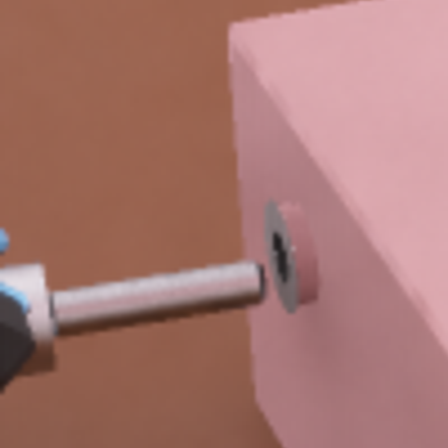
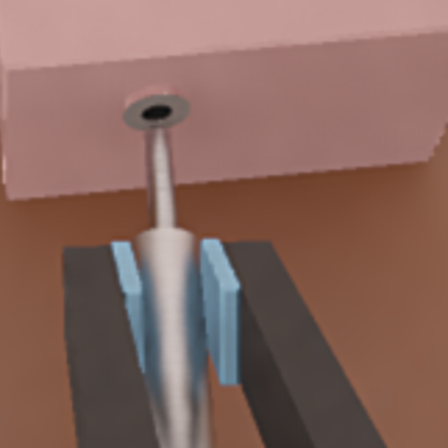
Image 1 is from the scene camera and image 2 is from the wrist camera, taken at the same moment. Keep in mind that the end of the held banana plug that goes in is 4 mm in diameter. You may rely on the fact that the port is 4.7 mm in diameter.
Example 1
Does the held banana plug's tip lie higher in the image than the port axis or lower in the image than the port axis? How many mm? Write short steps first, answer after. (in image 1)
Leading end at (264, 281), port at (281, 257)
Gap along the axis ≈ 1.6 mm
Pushed straight in, it lands at (282, 277)
Its miss has a component of 20.6 px toward the bottom of the picture
Scale that way ≈ 11.52 px/mm
Offset = 20.6 / 11.52 = 1.8 mm
Answer: Lower, 1.8 mm
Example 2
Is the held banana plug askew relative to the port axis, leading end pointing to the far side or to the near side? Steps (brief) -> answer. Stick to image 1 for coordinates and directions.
Leading end at (264, 281)
10 mm back along its center line: (144, 301)
If it were straight, that would be at (147, 305)
The difference has a component of 2.4 px to the far side
At about 2.2 px/mm, that's 2.4 / 2.2 = 1.1 mm
Its rear end leans asin(1.1 / 10) = 6° that way, so its leading end points to the near side
Answer: Near side
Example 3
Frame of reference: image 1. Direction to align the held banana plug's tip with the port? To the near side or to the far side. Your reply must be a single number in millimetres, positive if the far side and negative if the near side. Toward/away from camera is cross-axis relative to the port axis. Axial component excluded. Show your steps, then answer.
Image 1: leading end at (264, 281), port at (281, 257)
Image 2: leading end at (156, 129), port at (156, 112)
Let g be the gap along the axis, d the offset away from image 1's camera, and s the offset downward in image 1
s ≈ 1.8 mm
In image 1 it looks 1.8 mm out along the axis: 0.98 g + 0.21 d = 1.8
In image 2 it looks -0.5 mm across the axis (right is positive): -0.95 d + 0.32 s = -0.5
Solving: g = 1.6 mm, d = 1.1 mm
Answer: -1.1
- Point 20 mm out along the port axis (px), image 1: (44, 305)
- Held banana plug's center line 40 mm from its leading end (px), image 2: (175, 406)
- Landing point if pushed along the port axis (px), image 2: (154, 120)
